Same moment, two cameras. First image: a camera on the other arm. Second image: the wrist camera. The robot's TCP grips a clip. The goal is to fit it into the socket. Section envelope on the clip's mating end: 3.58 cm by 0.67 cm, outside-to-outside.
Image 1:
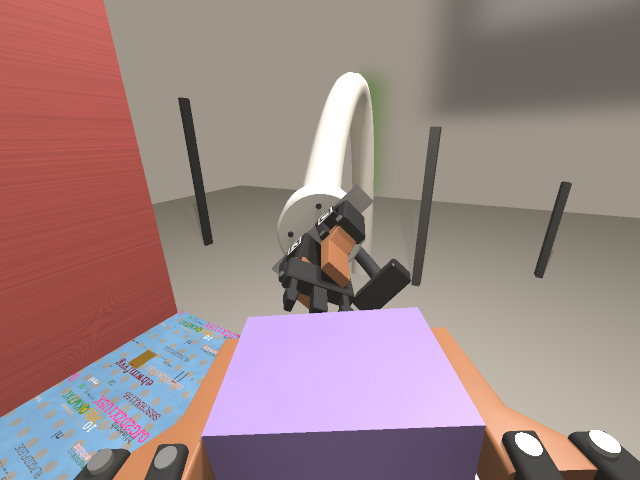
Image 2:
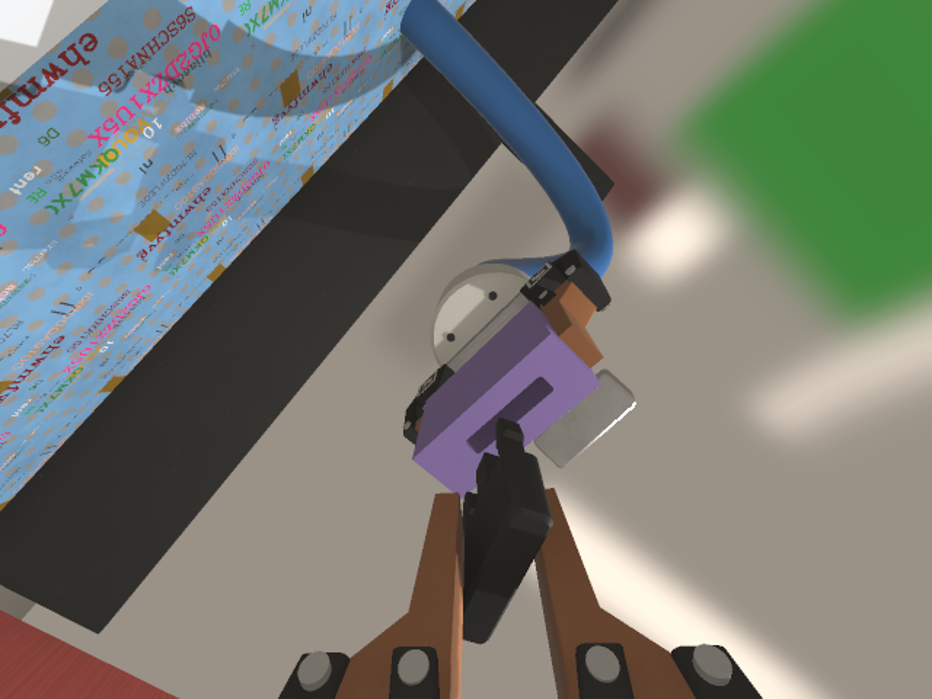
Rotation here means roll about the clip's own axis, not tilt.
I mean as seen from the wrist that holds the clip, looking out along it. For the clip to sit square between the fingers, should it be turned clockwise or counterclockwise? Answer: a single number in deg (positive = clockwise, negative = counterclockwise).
-24

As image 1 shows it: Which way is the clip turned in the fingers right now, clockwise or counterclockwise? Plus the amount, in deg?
24 degrees counterclockwise

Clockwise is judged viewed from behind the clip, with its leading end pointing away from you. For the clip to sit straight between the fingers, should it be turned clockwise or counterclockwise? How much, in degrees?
24 degrees counterclockwise
